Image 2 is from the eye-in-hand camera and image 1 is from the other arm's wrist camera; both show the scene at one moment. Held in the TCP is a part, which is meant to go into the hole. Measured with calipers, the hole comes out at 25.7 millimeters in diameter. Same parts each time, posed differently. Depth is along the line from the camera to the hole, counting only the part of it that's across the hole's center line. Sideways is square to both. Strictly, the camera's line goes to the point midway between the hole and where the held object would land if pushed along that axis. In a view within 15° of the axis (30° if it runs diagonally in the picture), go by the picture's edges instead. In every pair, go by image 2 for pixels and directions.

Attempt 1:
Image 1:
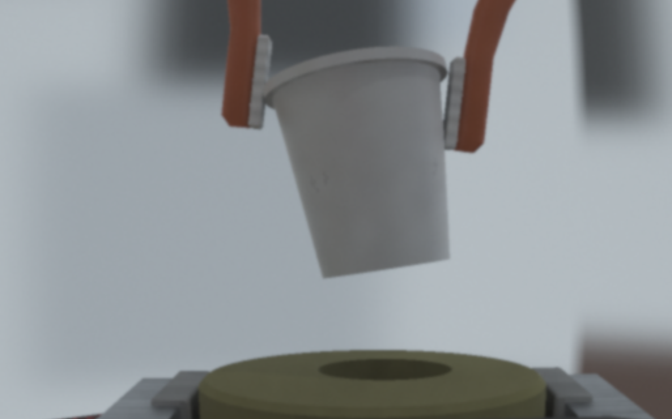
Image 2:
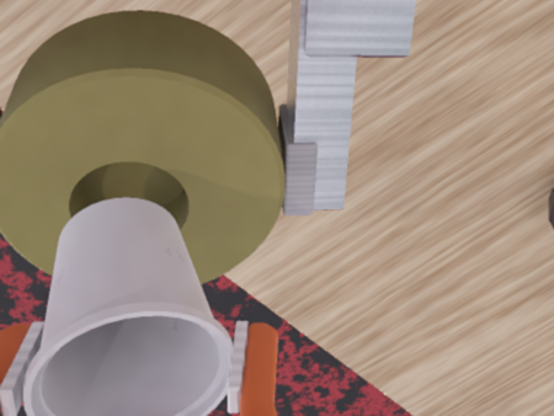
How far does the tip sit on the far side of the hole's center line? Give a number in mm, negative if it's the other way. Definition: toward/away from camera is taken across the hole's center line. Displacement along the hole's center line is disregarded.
-6.5
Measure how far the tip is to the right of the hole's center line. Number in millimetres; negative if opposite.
-1.1
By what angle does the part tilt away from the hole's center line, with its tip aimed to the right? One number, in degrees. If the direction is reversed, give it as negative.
-8
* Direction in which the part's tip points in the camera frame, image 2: [-0.34, -0.54, 0.77]

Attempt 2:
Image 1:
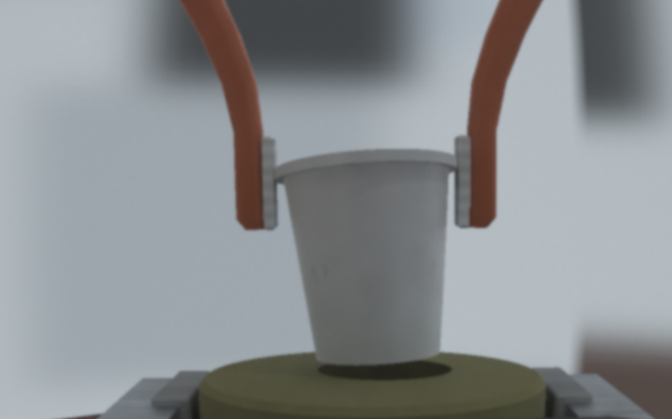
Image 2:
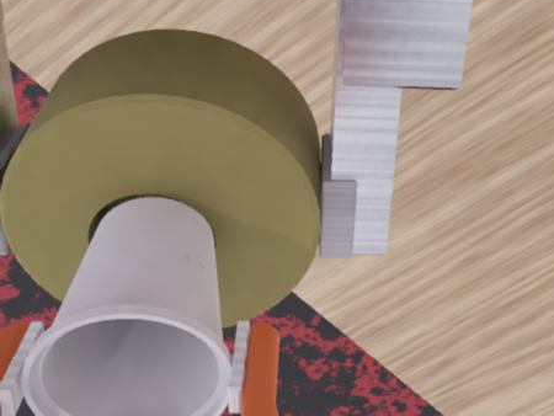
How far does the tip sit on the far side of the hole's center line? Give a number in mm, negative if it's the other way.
-3.2
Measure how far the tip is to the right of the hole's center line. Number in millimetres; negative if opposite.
0.6
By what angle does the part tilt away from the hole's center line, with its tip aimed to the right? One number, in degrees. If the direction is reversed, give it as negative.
-3
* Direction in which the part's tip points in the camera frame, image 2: [-0.14, -0.54, 0.83]

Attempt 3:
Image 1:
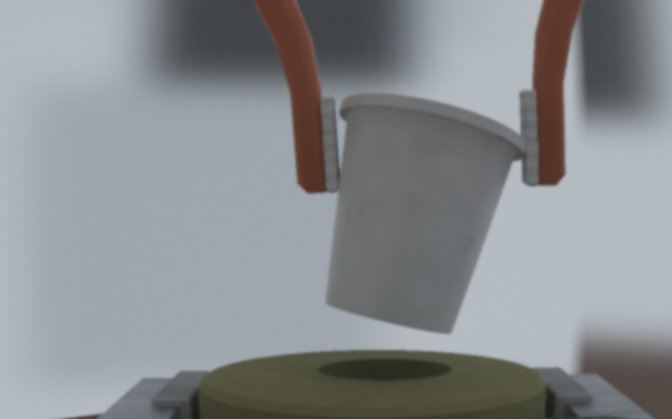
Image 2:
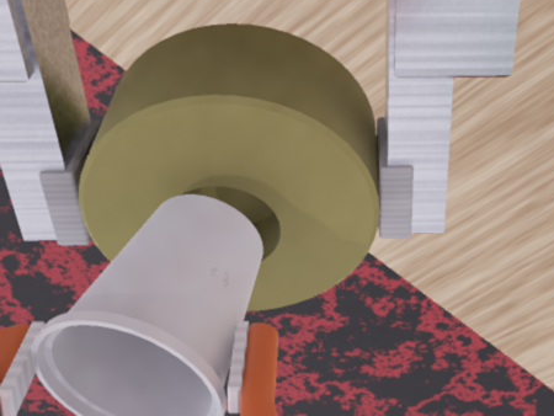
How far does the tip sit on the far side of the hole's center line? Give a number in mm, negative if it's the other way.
-8.0
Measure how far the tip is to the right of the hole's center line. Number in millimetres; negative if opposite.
-2.4
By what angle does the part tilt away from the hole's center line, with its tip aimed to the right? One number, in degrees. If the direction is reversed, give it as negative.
14
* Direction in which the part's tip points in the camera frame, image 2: [0.20, -0.58, 0.79]

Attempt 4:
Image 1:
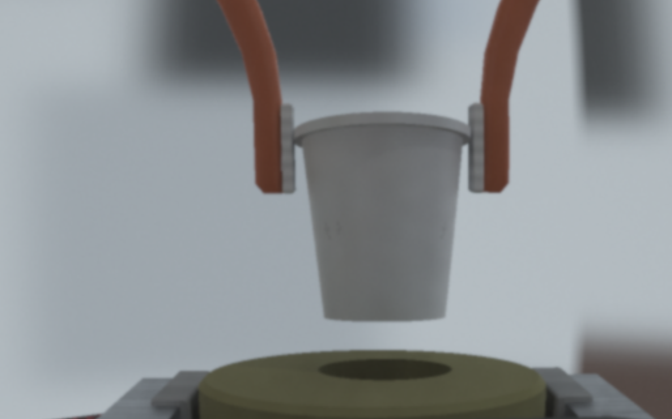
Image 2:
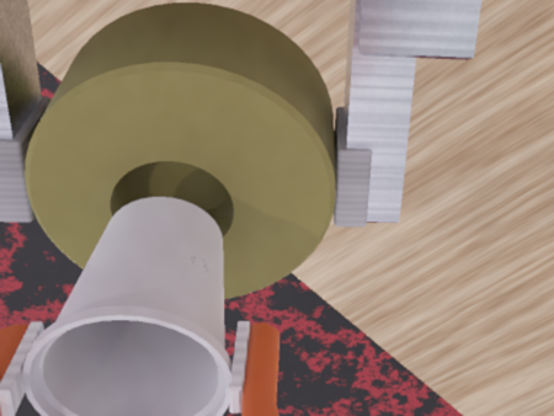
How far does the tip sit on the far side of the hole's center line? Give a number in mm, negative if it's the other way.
0.0
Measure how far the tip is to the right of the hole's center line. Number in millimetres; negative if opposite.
0.0
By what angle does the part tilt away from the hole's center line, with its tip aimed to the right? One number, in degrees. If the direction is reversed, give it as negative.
0
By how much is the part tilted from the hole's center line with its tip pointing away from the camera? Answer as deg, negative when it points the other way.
0
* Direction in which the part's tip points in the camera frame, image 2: [-0.08, -0.55, 0.83]

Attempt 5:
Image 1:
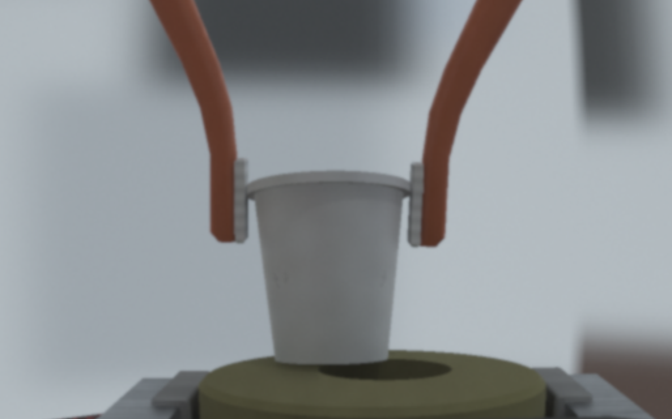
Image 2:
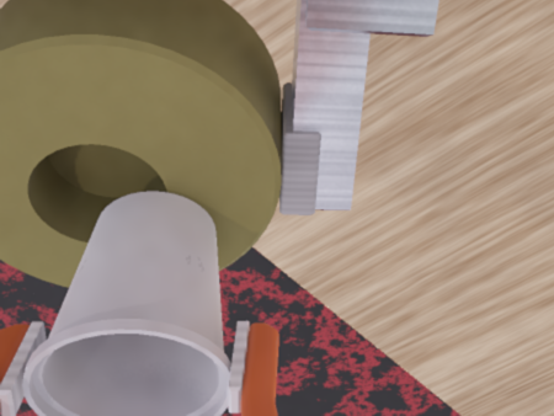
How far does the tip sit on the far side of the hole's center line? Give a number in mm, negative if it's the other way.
6.1
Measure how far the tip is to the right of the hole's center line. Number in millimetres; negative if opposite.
12.2
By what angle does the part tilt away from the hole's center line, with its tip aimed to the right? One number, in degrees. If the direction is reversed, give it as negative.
-1
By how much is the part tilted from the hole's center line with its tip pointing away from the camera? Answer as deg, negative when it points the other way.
-3
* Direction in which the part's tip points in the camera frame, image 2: [-0.11, -0.63, 0.77]
